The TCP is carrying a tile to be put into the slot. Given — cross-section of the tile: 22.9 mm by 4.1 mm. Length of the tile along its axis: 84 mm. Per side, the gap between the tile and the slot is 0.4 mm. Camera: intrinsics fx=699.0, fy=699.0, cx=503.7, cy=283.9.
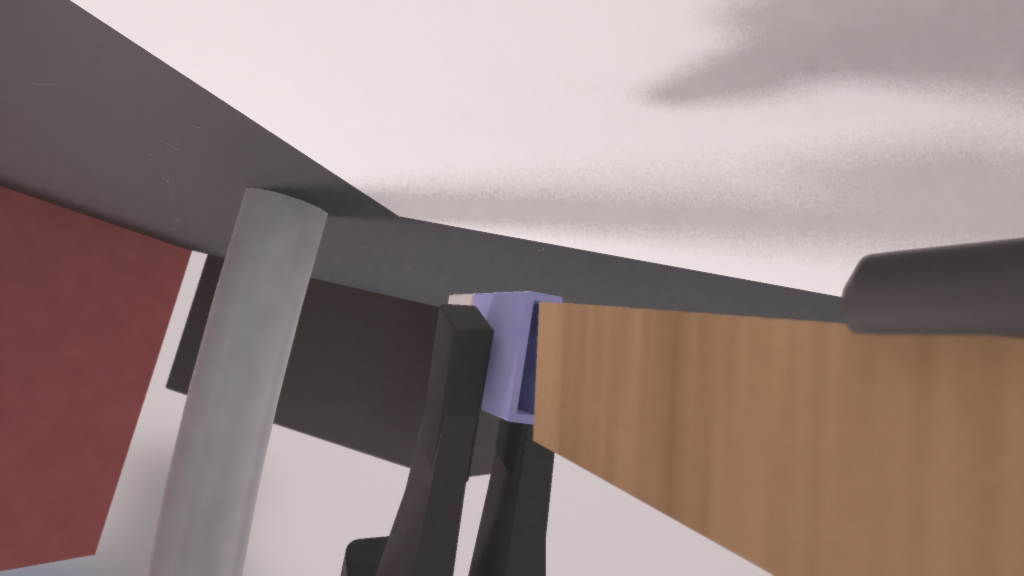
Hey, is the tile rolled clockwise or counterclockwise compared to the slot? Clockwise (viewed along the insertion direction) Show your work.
Across its tip, its midline runs from (543, 439) to (550, 302)
Matched to the slot, that would run from (535, 439) to (558, 303)
So it's rolled about 8° counterclockwise
So: Counterclockwise
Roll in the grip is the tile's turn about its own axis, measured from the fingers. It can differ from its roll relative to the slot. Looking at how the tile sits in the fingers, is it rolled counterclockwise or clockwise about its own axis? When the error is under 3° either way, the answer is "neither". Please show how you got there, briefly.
Across its tip, its midline runs from (543, 439) to (550, 302)
Square in the fingers, that would run from (553, 438) to (540, 302)
So it's rolled about 9° clockwise
So: Clockwise
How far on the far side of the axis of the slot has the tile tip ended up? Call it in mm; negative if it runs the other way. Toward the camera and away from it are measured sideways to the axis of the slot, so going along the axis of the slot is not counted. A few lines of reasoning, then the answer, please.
Tip at (547, 370), slot at (535, 358)
Gap along the axis ≈ 26.5 mm
Pushed straight in, it lands at (492, 359)
Its miss has a component of 42.5 px closer to the camera
Scale that way ≈ 4.52 px/mm
Offset = 42.5 / 4.52 = 9.4 mm
So: -9.4
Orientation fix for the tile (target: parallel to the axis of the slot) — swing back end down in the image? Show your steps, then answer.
Tip at (547, 370)
50 mm back along its center line: (748, 432)
If it were straight, that would be at (755, 414)
The difference has a component of 18.6 px down in the image
At about 10.09 px/mm, that's 18.6 / 10.09 = 1.8 mm
Its back end leans asin(1.8 / 50) = 2° that way, so its tip points up in the image
So: No
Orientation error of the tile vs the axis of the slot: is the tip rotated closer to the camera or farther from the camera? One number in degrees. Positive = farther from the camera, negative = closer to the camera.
+1
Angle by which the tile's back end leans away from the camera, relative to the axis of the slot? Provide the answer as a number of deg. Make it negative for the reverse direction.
-1
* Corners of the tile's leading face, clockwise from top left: (538, 301), (561, 302), (555, 439), (532, 440)
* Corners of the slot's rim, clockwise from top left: (533, 299), (554, 303), (537, 416), (516, 413)
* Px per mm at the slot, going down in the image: 4.8
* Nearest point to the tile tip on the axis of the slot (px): (597, 369)
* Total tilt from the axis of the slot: 2°
